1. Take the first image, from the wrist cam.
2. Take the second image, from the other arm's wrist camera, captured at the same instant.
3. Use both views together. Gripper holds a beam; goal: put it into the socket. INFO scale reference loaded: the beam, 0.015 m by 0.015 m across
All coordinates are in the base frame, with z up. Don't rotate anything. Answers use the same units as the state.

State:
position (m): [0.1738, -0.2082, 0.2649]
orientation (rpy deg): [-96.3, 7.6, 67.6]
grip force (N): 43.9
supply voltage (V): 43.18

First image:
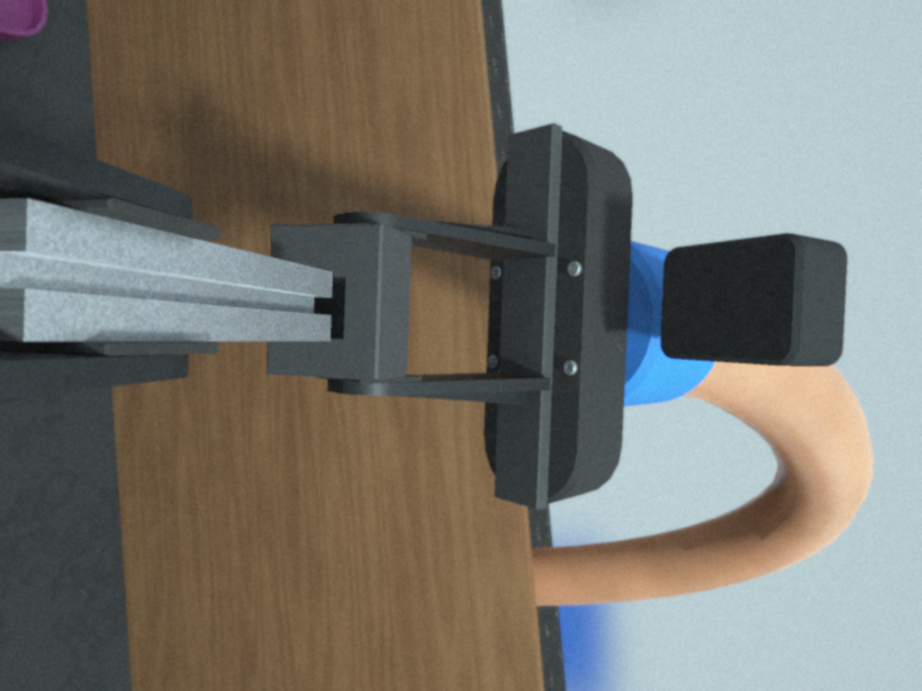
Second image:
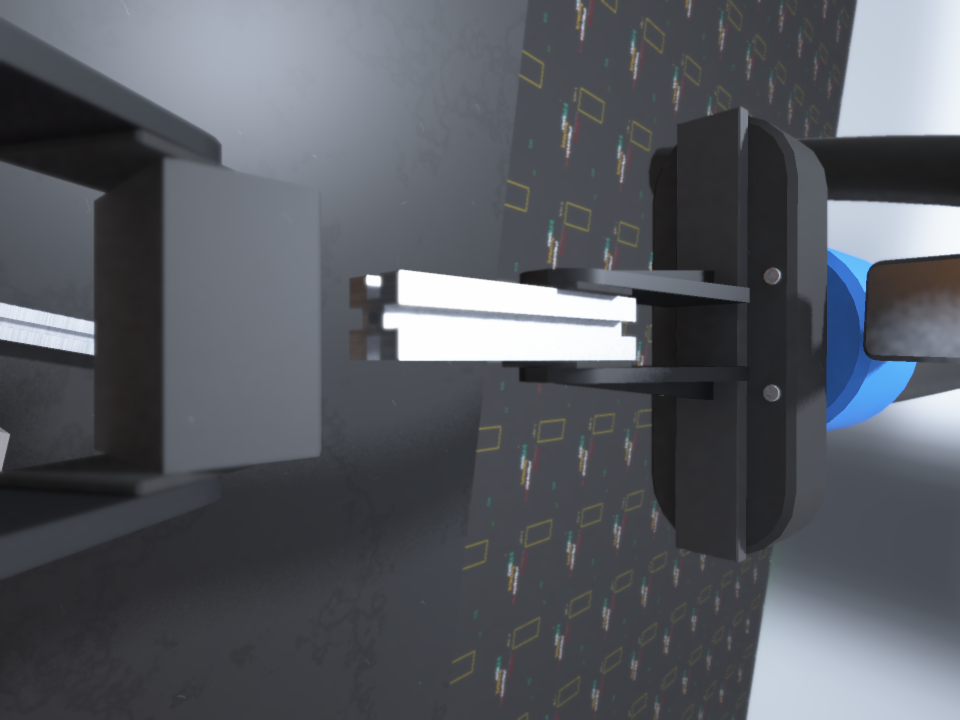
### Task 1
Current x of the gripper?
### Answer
0.1738
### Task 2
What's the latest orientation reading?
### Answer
[-96.3, 7.6, 67.6]
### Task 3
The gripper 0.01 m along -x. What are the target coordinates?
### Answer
[0.1638, -0.2082, 0.2649]
